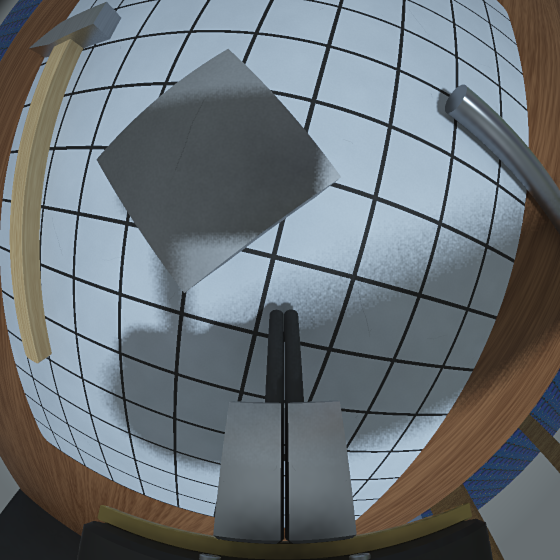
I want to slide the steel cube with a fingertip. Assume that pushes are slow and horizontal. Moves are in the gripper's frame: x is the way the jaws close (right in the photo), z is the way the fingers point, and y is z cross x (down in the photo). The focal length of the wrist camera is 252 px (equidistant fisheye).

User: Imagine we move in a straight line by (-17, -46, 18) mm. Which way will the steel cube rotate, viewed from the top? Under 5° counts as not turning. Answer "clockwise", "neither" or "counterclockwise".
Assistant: neither
